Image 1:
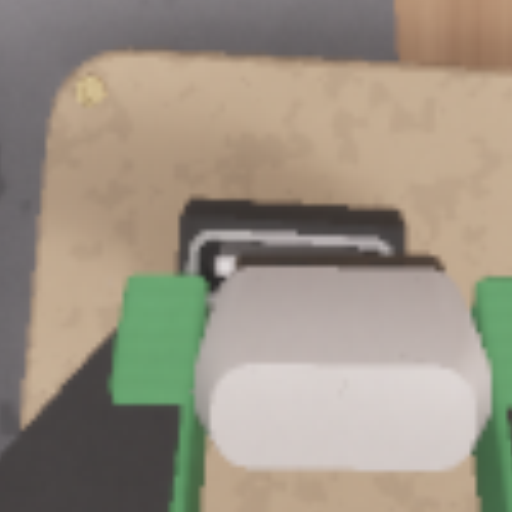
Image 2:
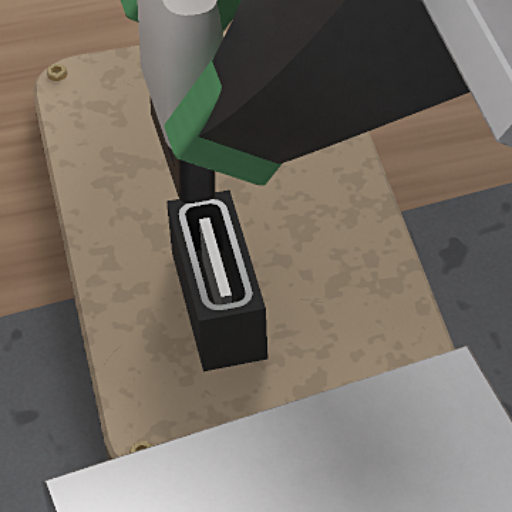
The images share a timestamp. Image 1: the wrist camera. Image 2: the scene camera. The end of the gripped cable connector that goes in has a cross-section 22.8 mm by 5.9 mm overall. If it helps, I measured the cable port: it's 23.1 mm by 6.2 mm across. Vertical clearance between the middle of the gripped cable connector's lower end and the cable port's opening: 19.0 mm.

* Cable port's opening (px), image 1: (291, 270)
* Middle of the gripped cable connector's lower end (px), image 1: (338, 281)
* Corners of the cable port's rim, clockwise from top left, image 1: (198, 238), (387, 248), (385, 303), (195, 293)
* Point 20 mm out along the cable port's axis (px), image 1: (290, 314)
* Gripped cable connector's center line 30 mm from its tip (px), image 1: (342, 385)
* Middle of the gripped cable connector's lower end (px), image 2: (182, 153)
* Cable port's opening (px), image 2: (214, 253)
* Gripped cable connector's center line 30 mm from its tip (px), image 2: (179, 5)
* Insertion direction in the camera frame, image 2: [0.00, 0.64, 0.77]
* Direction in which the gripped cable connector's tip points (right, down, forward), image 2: [-0.05, 0.63, 0.77]
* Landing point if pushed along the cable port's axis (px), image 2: (190, 235)
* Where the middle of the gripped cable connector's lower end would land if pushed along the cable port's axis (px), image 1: (333, 244)
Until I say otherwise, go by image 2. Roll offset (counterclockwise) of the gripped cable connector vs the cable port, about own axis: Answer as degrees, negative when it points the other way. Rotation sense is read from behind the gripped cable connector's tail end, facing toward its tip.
2.5
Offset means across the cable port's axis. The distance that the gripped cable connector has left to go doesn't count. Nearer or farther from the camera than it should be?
farther
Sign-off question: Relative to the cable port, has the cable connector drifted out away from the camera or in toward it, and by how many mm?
Out away from the camera, 4.5 mm
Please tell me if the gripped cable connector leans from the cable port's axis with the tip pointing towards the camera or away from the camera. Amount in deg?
Away, 0.6°
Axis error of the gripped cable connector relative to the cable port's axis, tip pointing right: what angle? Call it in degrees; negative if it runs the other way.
-2.8
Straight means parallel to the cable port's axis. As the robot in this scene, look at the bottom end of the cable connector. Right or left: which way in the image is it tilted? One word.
left
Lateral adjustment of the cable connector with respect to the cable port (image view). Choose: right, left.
Right
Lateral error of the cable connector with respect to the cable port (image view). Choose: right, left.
Left
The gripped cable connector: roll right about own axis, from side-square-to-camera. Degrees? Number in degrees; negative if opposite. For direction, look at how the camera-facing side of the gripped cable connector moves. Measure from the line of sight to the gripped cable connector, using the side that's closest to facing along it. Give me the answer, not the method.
12.6
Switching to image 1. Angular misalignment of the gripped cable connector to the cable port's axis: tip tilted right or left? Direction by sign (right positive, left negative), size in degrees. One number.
1.1
